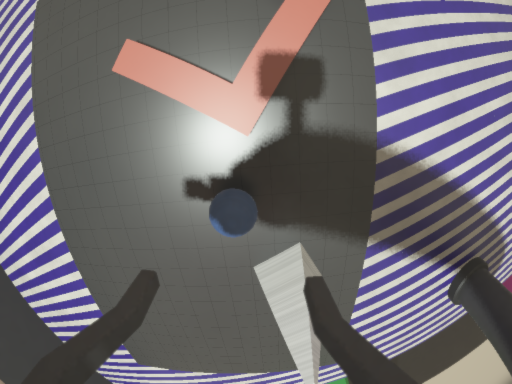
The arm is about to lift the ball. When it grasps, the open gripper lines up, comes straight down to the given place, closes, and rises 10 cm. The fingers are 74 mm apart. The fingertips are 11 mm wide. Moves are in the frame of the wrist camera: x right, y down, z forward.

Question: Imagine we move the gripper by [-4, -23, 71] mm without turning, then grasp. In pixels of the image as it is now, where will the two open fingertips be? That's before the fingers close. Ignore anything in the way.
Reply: [187, 219] and [282, 222]

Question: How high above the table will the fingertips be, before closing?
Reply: 35 mm

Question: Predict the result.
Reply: It slips out of the fingers as they lift.
